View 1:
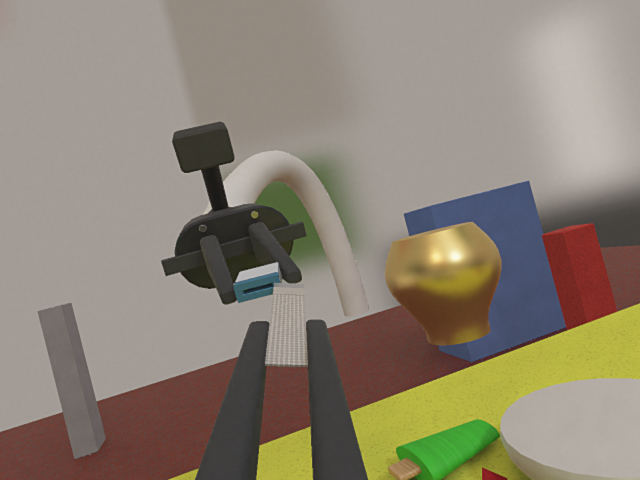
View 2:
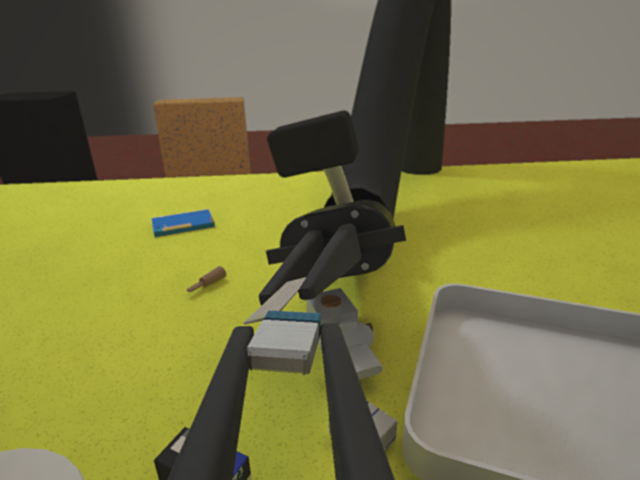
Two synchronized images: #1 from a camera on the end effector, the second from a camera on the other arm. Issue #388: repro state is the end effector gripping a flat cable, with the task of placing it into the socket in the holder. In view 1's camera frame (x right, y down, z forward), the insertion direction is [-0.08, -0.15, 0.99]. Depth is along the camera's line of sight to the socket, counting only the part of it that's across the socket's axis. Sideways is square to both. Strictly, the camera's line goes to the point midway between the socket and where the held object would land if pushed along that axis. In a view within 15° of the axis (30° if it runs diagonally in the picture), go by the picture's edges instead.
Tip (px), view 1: [289, 284]
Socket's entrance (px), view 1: [257, 288]
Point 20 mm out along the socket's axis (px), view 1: [254, 305]
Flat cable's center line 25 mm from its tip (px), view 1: [288, 315]
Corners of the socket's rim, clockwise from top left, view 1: [242, 290], [272, 283], [273, 286], [243, 294]
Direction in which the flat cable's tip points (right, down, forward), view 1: [-0.06, -0.28, 0.96]
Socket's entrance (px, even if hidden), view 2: [294, 321]
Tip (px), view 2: [259, 320]
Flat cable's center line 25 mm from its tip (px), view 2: [280, 298]
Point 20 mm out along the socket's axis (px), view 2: [304, 296]
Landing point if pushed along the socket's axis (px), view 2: [258, 322]
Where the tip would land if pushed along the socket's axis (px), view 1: [289, 283]
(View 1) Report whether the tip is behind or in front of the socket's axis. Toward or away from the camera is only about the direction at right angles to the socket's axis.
In front
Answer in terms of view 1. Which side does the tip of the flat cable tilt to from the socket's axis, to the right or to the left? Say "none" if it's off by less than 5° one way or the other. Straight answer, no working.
none
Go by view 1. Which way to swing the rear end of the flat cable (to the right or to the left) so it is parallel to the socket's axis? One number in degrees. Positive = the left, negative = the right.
-1
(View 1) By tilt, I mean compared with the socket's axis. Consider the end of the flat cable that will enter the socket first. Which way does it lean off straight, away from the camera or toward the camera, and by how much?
Toward the camera, 8°
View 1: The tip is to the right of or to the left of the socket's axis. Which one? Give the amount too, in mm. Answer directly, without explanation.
11.4 mm right
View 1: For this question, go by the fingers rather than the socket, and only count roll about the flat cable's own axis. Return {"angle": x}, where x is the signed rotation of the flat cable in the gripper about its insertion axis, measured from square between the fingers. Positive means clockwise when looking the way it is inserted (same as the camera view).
{"angle": 4}
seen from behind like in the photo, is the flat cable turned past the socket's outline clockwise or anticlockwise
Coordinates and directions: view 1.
clockwise
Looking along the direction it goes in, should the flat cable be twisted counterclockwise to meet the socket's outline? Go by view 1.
Yes.
